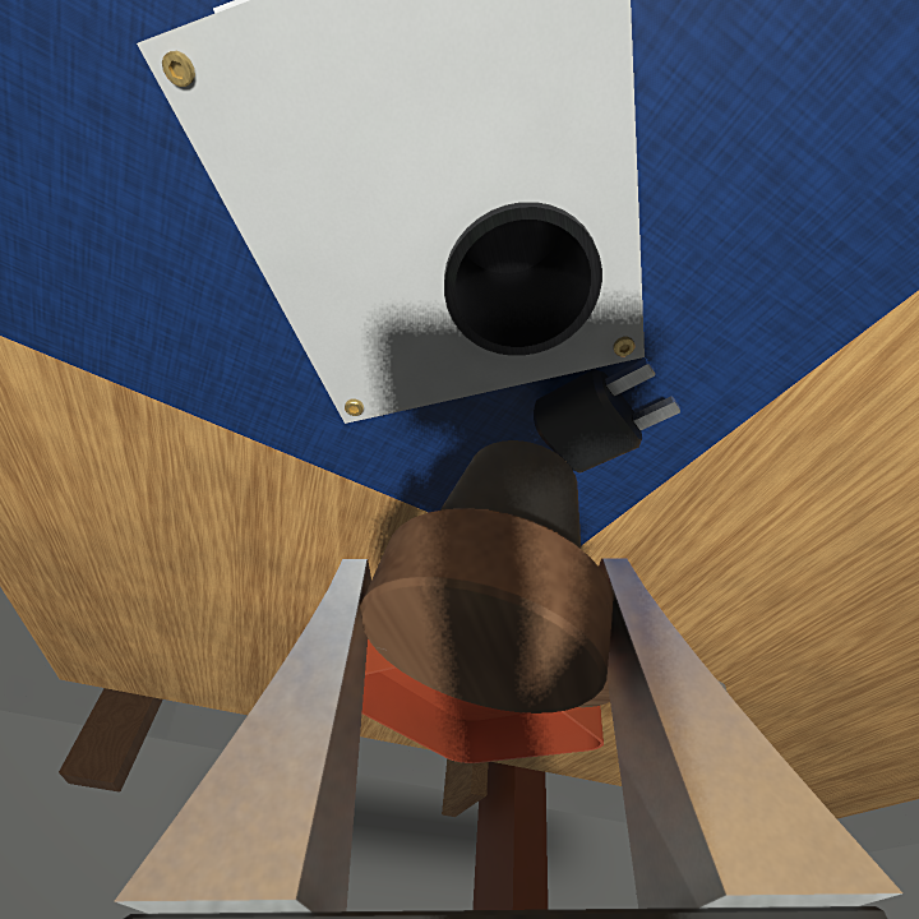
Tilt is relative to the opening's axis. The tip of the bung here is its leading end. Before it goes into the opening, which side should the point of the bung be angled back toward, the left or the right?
It should be angled back toward the left.
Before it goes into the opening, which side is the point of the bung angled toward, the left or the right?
It's angled toward the right.
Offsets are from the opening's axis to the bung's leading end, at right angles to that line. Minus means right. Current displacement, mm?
7.2 mm
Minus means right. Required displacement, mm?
-7.2 mm
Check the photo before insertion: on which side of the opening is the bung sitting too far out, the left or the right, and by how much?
The left, 7.2 mm
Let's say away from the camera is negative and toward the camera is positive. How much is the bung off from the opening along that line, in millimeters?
-30.2 mm
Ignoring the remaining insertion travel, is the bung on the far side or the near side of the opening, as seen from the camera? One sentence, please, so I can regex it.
It is on the far side.
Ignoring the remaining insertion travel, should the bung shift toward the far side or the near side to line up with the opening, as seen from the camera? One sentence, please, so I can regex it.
It should shift toward the near side.
